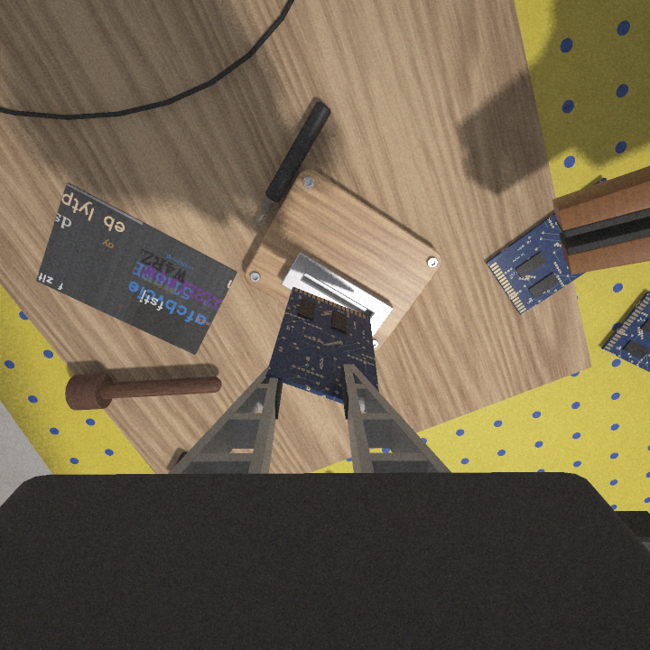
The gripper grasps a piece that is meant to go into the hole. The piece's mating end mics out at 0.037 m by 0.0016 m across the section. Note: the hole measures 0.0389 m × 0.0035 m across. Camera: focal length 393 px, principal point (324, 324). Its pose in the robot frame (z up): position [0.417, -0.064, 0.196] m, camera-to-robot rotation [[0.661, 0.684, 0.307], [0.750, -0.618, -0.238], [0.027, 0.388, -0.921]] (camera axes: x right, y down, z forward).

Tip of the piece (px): (331, 303)
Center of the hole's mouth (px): (338, 296)
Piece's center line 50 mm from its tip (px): (326, 367)
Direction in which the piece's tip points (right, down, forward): [0.04, -0.48, 0.88]
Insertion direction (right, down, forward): [-0.03, -0.39, 0.92]
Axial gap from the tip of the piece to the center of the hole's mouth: 16.6 mm
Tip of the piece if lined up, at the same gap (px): (340, 308)
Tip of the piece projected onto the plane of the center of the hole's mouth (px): (329, 291)
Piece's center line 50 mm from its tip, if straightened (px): (337, 354)
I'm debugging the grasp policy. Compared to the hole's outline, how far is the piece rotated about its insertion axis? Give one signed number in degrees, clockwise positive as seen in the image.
-9°
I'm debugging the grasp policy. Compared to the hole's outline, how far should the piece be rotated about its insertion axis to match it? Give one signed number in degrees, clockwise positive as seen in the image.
9°
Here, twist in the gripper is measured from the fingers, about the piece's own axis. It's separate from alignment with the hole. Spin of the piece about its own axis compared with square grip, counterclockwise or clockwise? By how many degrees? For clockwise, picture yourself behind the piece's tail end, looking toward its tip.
Clockwise, 21°
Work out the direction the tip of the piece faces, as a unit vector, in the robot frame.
[-0.03, 0.12, -0.99]
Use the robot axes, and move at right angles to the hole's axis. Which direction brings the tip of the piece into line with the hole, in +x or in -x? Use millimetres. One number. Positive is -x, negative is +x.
-4.8
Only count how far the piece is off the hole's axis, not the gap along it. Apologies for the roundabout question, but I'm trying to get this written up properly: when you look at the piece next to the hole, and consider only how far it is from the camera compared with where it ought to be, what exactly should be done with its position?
Move it farther from the camera
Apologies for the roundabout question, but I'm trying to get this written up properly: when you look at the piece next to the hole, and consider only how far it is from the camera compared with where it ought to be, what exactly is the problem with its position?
It's too close to the camera
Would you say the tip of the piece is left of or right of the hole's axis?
Left
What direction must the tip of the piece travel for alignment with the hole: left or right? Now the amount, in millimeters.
Right, 3.7 mm
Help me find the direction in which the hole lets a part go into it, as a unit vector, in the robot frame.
[0.00, 0.00, -1.00]
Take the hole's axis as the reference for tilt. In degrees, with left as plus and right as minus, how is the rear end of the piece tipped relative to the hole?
+5°
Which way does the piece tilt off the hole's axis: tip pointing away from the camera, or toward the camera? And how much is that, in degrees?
Toward, 5°
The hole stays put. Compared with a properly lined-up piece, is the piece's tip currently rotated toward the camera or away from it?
The tip is rotated 5° toward the camera.
